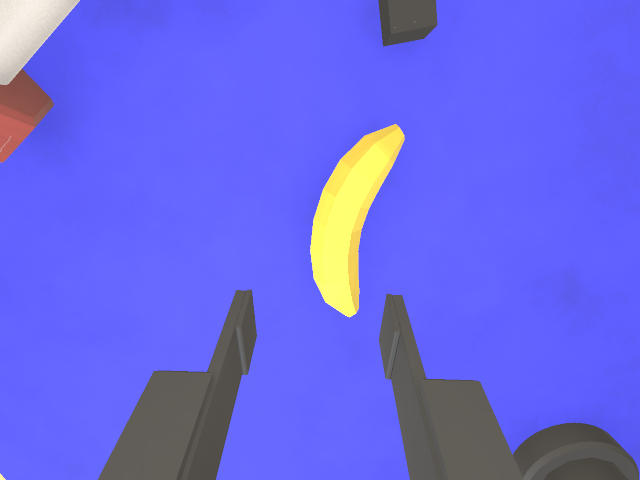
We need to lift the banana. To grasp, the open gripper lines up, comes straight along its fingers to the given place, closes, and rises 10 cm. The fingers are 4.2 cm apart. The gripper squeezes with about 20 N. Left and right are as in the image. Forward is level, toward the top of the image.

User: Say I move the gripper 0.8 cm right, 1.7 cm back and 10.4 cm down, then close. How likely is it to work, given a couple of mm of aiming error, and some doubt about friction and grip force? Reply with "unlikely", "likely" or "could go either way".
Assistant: likely

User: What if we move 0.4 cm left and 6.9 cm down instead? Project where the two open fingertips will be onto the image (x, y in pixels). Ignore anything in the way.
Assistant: (273, 248) and (352, 250)

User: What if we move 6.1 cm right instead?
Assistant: (439, 314) and (567, 318)

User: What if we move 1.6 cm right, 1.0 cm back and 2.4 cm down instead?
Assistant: (307, 305) and (410, 308)

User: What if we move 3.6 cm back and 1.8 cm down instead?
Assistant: (268, 369) and (369, 373)

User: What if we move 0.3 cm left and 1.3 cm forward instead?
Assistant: (243, 275) and (375, 279)

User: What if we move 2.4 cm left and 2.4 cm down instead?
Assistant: (207, 283) and (311, 286)

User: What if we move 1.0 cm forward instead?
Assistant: (253, 284) and (383, 288)
